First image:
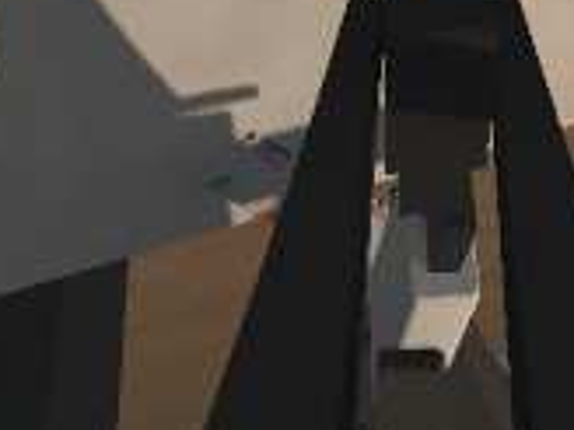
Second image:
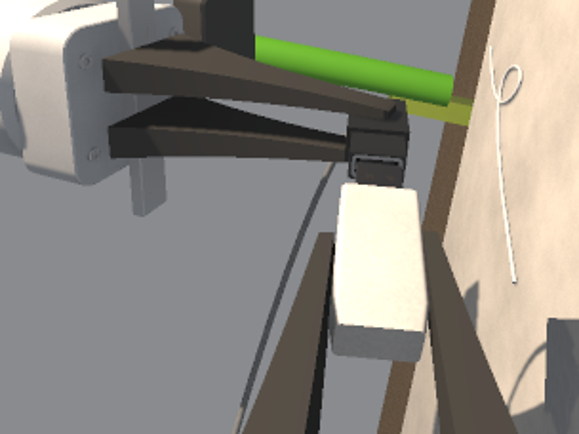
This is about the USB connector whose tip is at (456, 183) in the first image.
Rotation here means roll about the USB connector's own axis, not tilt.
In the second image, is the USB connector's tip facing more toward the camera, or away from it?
Away
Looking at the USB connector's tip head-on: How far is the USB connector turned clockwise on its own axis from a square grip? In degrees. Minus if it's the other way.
-7
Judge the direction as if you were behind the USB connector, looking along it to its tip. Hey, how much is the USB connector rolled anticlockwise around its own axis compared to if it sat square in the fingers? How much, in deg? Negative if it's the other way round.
-7
